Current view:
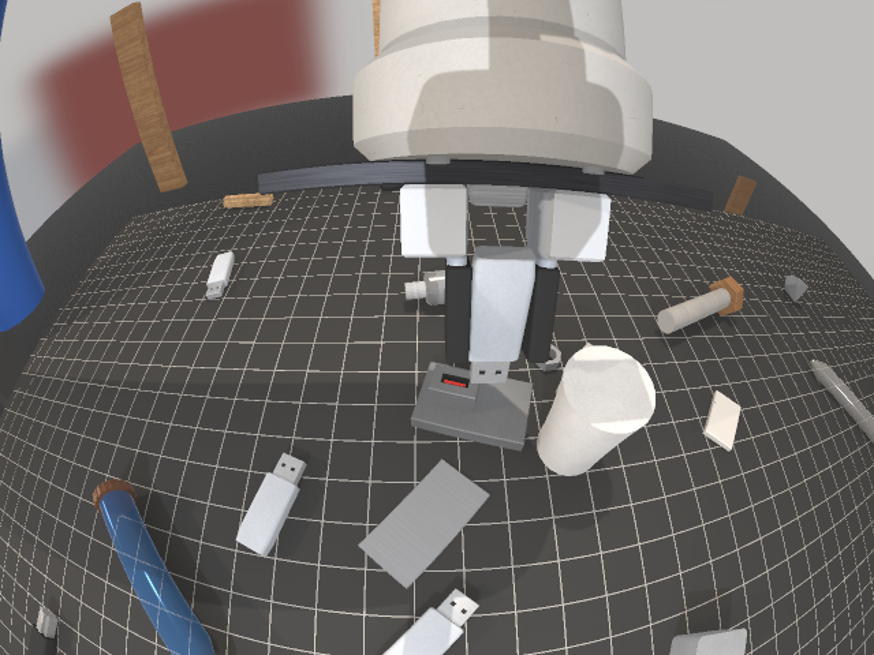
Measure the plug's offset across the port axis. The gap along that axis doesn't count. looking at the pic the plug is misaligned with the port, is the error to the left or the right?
to the right

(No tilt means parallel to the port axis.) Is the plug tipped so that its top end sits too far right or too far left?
left

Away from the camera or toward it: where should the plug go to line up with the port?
Away from it

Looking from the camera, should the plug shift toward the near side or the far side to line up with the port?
Far side

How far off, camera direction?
18.8 mm too close to the camera.

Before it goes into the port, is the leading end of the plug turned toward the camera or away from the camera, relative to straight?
toward

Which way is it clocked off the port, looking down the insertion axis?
Counterclockwise

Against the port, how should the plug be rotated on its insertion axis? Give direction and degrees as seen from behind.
Clockwise 15°

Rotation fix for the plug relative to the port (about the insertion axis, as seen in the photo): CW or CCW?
CW
